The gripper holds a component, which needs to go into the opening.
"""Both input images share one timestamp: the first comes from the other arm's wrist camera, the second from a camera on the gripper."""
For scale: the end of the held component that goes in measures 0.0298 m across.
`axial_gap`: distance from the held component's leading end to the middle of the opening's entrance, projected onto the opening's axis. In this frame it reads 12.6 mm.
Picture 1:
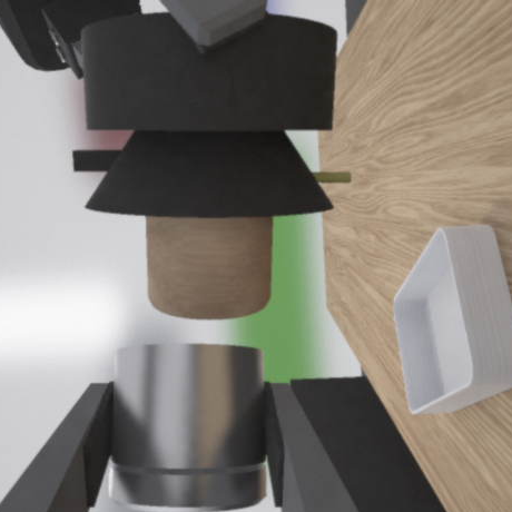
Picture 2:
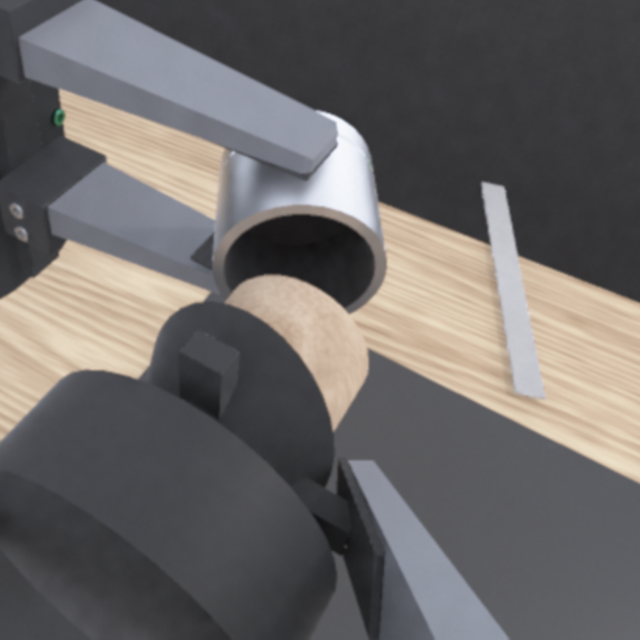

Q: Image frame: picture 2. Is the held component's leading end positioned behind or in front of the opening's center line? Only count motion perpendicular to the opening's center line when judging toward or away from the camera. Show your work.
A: Picture 2: tip at (299, 334), opening at (298, 270)
Picture 1: tip at (209, 300), opening at (190, 352)
Let g be the gap along the axis, d the offset away from picture 2's camera, and s the offset to the right in picture 2
s ≈ -0.4 mm
In picture 2 it looks 12.2 mm out along the axis: 0.72 g + 0.7 d = 12.2
In picture 1 it looks 4.6 mm across the axis (right is positive): 1.0 d - 0.09 s = 4.6
Solving: g = 12.5 mm, d = 4.6 mm
Answer: behind
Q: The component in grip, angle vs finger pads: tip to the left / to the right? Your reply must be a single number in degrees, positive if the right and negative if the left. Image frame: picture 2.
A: 33
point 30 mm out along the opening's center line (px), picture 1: (191, 232)
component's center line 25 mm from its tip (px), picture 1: (209, 197)
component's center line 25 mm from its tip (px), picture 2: (231, 427)
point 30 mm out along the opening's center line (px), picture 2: (303, 395)
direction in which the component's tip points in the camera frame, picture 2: [0.54, -0.59, 0.60]
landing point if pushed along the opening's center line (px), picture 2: (297, 286)
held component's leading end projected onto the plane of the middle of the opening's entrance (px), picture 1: (209, 352)
